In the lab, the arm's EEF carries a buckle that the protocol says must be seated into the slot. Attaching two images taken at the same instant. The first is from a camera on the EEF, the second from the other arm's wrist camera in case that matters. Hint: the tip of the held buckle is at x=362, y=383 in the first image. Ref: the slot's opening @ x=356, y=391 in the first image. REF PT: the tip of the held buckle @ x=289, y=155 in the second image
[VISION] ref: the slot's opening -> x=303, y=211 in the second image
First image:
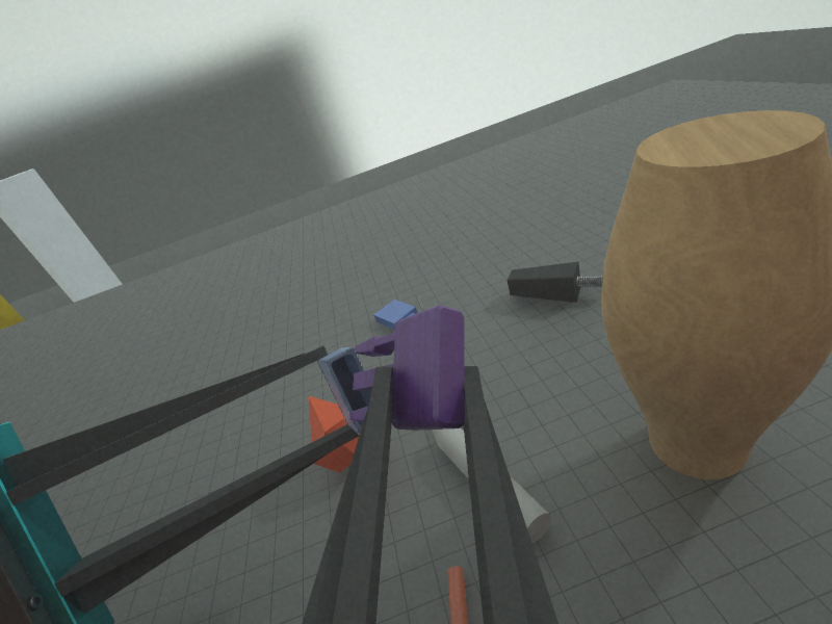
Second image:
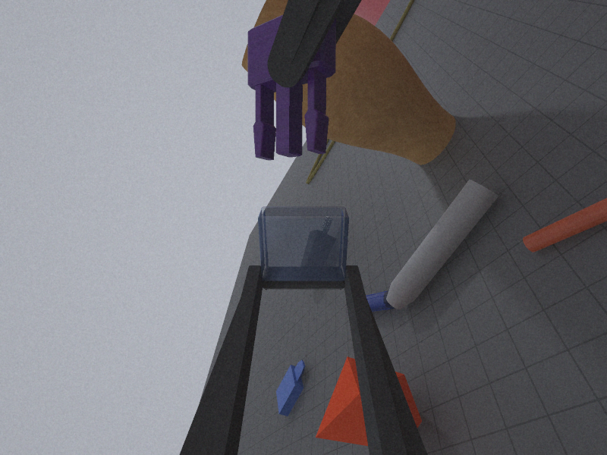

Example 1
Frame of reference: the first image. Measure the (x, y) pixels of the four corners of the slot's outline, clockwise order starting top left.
x=329, y=362, x=351, y=352, x=383, y=419, x=362, y=431
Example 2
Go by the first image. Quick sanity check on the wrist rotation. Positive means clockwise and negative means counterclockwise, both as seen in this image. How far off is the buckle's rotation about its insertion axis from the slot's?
34°
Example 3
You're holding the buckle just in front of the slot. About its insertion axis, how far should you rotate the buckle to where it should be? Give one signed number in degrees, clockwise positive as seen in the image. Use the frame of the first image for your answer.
-34°
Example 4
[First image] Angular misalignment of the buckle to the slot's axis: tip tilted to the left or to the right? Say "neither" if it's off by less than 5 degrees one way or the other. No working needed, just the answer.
left
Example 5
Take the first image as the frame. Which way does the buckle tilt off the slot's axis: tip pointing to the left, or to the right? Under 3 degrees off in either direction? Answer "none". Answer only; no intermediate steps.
left
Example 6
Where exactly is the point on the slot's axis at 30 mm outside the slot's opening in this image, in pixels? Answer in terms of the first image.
x=375, y=399
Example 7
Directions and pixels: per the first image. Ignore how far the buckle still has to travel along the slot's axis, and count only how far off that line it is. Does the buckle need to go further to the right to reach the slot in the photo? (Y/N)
Y
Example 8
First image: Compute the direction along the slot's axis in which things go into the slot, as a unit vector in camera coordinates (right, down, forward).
[-0.31, 0.09, 0.95]
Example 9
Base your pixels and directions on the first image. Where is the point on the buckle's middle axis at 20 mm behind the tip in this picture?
x=399, y=375
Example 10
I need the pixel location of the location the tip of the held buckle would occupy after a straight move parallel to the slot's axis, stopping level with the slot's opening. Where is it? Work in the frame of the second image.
x=290, y=211
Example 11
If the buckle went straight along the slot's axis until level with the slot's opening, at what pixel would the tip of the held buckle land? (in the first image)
x=352, y=379
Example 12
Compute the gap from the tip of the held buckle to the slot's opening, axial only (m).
0.0194
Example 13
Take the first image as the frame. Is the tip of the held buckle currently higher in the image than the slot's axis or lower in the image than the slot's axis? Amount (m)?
0.0042 m higher
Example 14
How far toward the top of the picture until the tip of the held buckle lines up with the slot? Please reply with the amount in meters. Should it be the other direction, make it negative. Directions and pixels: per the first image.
-0.0042
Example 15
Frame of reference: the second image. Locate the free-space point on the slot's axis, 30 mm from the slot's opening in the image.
x=303, y=120
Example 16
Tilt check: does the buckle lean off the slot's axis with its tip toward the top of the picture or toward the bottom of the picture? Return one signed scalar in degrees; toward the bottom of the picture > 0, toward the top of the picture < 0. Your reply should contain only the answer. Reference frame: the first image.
9
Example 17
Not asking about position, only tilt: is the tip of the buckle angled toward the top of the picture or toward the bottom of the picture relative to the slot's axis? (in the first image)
down
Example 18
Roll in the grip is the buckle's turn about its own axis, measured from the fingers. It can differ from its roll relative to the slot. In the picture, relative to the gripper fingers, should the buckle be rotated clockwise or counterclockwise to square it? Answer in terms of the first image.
It should be rotated counterclockwise.
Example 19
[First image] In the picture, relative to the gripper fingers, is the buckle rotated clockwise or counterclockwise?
It's rotated clockwise.
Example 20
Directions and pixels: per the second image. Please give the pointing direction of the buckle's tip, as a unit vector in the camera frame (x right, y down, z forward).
[-0.01, 1.00, 0.03]
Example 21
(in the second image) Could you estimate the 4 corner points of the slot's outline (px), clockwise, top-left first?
x=265, y=207, x=341, y=207, x=344, y=216, x=262, y=216
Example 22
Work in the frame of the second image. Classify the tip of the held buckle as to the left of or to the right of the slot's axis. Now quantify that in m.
0.0046 m left
